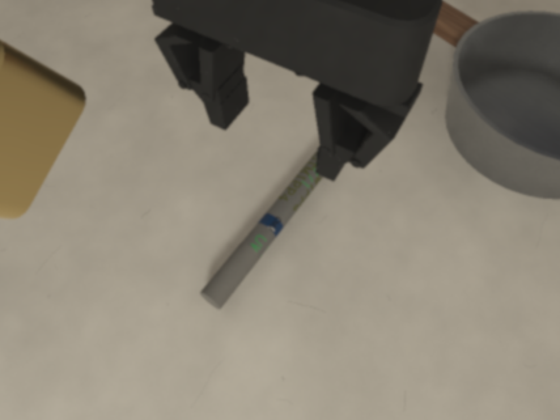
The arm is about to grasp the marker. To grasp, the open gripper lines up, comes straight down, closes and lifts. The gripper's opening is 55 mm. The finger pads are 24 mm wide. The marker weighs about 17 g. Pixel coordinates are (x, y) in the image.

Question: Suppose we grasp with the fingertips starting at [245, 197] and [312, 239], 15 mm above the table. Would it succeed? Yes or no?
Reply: No
